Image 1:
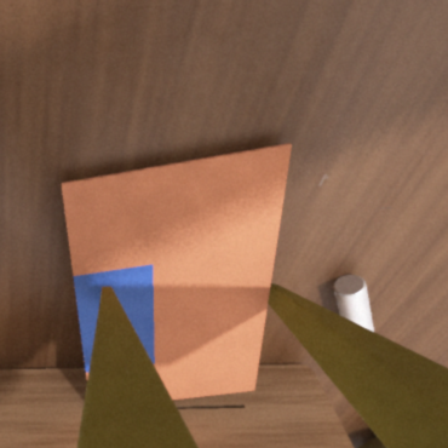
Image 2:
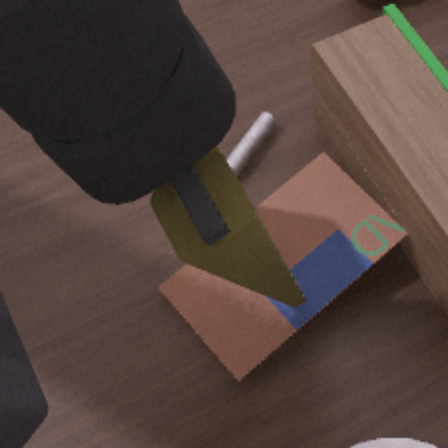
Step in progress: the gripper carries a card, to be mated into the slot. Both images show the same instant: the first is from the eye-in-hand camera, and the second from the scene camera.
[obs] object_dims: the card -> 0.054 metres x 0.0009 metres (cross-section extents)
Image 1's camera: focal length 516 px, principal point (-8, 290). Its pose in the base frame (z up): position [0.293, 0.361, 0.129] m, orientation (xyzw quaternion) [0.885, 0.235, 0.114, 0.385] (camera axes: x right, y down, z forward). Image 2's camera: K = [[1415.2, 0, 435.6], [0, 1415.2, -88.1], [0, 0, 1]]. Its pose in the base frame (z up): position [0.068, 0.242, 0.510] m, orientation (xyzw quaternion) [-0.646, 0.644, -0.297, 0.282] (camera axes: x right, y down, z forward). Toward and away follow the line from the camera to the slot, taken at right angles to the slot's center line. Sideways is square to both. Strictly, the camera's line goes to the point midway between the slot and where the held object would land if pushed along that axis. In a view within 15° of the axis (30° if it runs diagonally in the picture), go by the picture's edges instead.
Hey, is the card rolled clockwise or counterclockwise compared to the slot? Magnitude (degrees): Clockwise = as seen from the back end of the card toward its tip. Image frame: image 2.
1° clockwise

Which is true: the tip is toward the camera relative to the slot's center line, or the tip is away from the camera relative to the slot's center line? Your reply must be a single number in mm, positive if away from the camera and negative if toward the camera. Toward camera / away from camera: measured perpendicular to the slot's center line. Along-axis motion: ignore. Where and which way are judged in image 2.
0.0

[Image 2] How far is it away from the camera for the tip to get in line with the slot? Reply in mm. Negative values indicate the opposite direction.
0.0
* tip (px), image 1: (170, 399)
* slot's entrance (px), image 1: (166, 407)
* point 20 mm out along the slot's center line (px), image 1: (182, 375)
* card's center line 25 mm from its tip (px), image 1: (171, 346)
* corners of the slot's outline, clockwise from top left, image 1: (91, 407), (240, 404), (242, 407), (91, 410)
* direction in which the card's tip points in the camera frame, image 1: [0.20, 0.78, 0.59]
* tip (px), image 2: (365, 191)
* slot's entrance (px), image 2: (376, 186)
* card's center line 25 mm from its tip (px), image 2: (318, 231)
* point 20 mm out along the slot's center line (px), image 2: (333, 206)
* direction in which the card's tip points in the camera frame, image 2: [0.74, -0.56, 0.38]
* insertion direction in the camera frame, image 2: [0.86, -0.33, 0.39]
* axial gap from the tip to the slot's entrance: 5.5 mm
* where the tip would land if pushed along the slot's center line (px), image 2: (376, 186)
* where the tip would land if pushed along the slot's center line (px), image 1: (166, 407)
